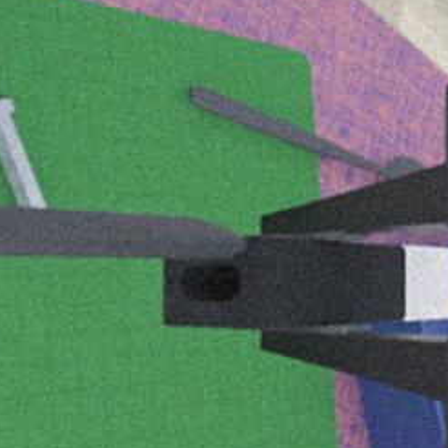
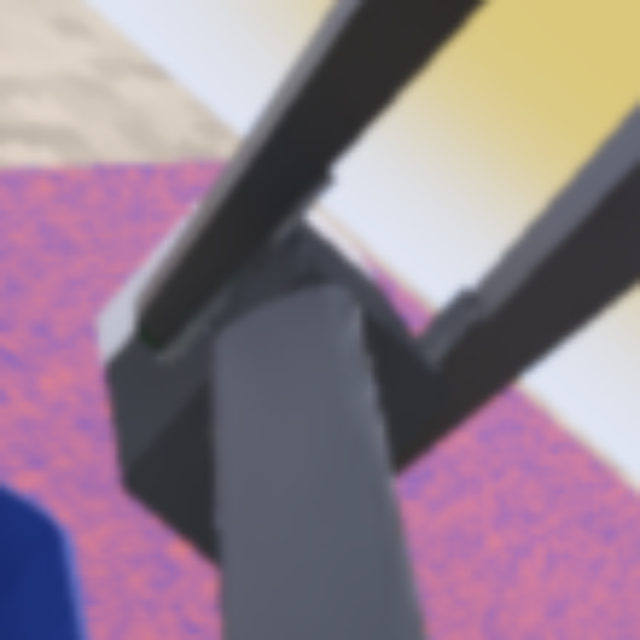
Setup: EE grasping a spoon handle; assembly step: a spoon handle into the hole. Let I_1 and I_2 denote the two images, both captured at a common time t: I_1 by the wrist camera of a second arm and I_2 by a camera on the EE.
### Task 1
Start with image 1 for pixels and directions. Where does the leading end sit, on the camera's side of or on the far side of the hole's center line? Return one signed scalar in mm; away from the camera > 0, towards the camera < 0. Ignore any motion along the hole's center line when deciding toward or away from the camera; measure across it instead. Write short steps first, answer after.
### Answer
Image 1: leading end at (232,239), hole at (209,282)
Image 2: leading end at (281,314), hole at (285,436)
Let g be the gap along the axis, d the offset away from image 1's camera, and s the offset downward in image 1
s ≈ -6.0 mm
In image 1 it looks -3.0 mm out along the axis: 0.7 g + 0.71 d + 0.03 s = -3.0
In image 2 it looks 2.6 mm across the axis (right is positive): -0.91 d + 0.42 s = 2.6
Solving: g = 1.7 mm, d = -5.6 mm
Answer: -5.6
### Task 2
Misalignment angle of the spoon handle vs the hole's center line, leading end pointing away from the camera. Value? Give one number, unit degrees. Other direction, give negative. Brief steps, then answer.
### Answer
Leading end at (232,239)
20 mm back along its center line: (101,233)
If it were straight, that would be at (111,231)
The difference has a component of 10.4 px away from the camera
At about 5.57 px/mm, that's 10.4 / 5.57 = 1.9 mm
Its back end leans asin(1.9 / 20) = 5° that way, so its leading end points towards the camera
Answer: -5
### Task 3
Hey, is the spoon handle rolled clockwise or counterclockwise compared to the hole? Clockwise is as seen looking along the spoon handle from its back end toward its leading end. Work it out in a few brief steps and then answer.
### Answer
Across its leading end, its midline runs from (230,245) to (234,232)
Matched to the hole, that would run from (232,246) to (232,232)
So it's rolled about 24° clockwise
Answer: Clockwise
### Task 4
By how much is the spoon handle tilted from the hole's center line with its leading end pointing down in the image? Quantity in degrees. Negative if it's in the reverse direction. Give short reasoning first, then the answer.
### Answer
Leading end at (232,239)
20 mm back along its center line: (101,233)
If it were straight, that would be at (111,231)
The difference has a component of 2.2 px down in the image
At about 8.77 px/mm, that's 2.2 / 8.77 = 0.3 mm
Its back end leans asin(0.3 / 20) = 1° that way, so its leading end points up in the image
Answer: -1
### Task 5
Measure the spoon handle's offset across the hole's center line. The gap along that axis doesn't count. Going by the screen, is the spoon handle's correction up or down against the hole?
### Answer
The correction is down on the screen.
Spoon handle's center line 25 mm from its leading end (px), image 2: (296,432)
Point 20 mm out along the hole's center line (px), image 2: (316,514)
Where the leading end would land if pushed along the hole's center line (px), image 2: (279,309)
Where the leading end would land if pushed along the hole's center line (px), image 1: (240,239)
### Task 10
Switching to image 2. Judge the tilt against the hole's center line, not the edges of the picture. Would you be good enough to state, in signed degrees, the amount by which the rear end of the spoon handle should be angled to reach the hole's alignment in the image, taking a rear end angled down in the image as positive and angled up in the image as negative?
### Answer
-4°
